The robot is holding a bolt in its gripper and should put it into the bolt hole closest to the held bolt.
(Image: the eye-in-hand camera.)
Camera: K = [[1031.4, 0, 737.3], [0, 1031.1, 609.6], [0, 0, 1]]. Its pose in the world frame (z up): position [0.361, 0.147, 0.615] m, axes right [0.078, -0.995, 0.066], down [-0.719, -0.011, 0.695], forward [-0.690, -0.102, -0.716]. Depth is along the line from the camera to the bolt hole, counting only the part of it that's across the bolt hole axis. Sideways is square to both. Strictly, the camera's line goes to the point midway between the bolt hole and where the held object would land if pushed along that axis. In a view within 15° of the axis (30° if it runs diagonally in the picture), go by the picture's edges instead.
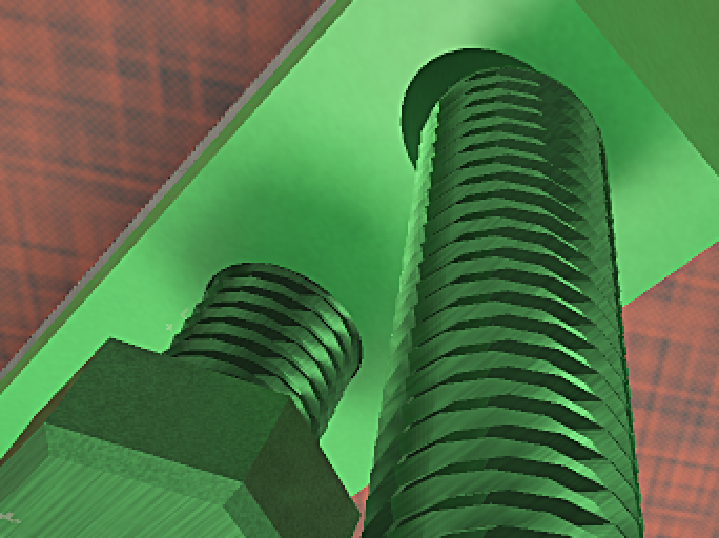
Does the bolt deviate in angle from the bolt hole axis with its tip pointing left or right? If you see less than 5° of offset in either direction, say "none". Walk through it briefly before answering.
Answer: Tip at (516, 155)
30 mm back along its center line: (512, 355)
If it were straight, that would be at (425, 366)
The difference has a component of 72.8 px right
At about 15.25 px/mm, that's 72.8 / 15.25 = 4.8 mm
Its back end leans asin(4.8 / 30) = 9° that way, so its tip points left
Answer: Left
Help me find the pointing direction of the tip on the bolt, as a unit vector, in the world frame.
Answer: [0.08, 0.07, -0.99]
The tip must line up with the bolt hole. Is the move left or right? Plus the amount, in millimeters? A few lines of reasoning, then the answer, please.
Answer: Tip at (516, 155), bolt hole at (493, 145)
Gap along the axis ≈ 1.6 mm
Pushed straight in, it lands at (520, 146)
Its miss has a component of 24.8 px right
Scale that way ≈ 12.13 px/mm
Offset = 24.8 / 12.13 = 2.0 mm
Answer: 2.0 mm left
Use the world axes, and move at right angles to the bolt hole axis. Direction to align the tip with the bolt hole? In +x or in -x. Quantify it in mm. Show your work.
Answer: Move right ≈ -2.0 mm, along [-0.46, -0.89, 0.06]
Move away from the camera ≈ 1.2 mm, along [-0.88, 0.44, -0.16]
x: -2.0 × -0.46 + 1.2 × -0.88 = -0.1 mm
Answer: 0.1 mm -x
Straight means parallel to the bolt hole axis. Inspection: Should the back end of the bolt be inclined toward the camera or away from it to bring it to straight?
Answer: The back end should be inclined 7° away from the camera.
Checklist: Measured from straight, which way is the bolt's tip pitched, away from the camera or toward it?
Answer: The tip is pitched 7° away from the camera.
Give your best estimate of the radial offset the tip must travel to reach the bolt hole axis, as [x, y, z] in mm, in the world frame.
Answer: [-0.1, 2.3, -0.3]
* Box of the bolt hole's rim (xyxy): [400, 48, 584, 229]
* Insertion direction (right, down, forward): [0.07, -0.77, 0.64]
